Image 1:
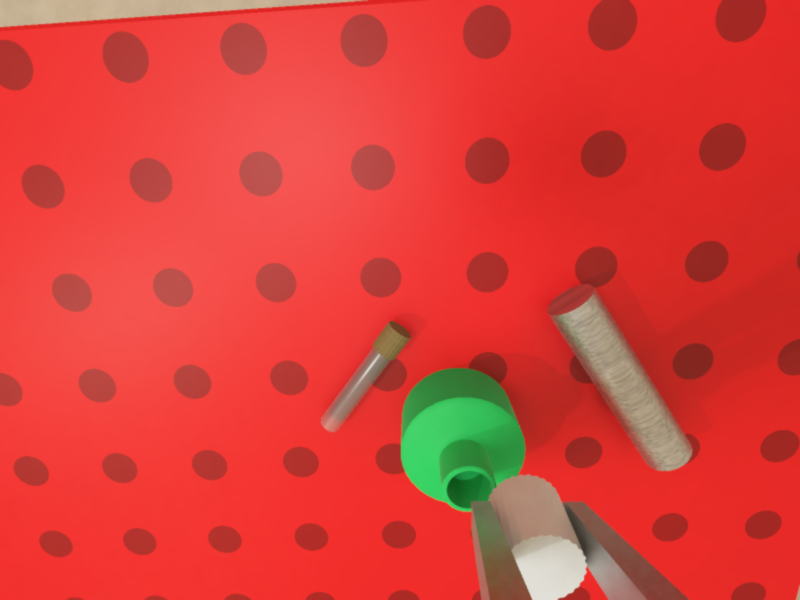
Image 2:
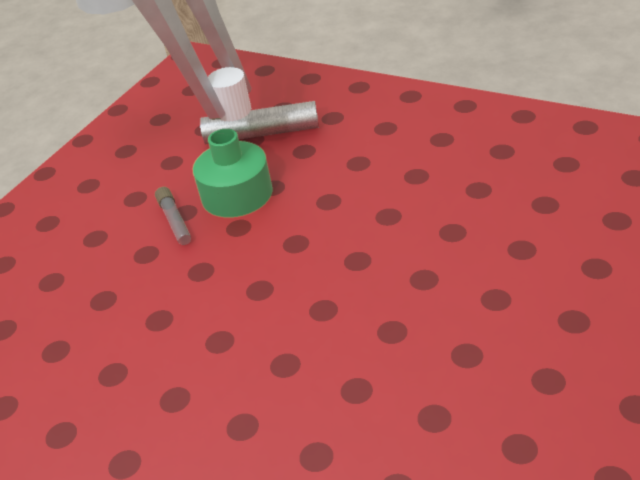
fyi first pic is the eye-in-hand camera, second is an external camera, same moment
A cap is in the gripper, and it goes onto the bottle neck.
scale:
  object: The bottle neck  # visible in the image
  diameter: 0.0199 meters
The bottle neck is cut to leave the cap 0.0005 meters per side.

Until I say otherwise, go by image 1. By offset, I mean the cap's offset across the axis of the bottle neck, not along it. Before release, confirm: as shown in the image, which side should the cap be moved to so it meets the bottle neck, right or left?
Left
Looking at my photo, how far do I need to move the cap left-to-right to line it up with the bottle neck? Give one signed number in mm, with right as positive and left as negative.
-17.2 mm
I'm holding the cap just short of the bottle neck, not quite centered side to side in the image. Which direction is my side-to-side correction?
Leftward.
